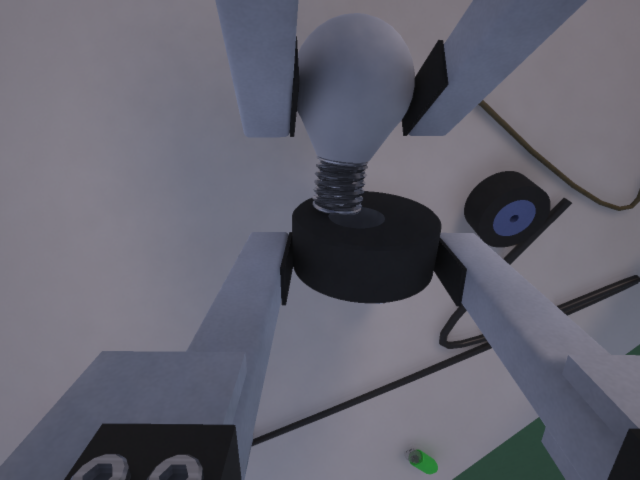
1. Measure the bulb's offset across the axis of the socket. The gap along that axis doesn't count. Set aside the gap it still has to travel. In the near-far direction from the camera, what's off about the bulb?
It's too far from the camera.

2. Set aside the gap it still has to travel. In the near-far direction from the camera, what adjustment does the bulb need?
Move it nearer the camera.

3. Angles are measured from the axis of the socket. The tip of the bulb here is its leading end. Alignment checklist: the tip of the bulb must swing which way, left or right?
right

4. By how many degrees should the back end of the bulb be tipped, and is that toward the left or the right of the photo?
5°, toward the left.

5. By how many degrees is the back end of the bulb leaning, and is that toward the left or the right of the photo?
5°, toward the right.

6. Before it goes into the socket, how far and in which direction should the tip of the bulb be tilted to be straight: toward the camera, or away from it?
4° away from the camera

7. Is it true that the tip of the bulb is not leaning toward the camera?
No

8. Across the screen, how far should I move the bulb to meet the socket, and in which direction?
6.8 mm to the right
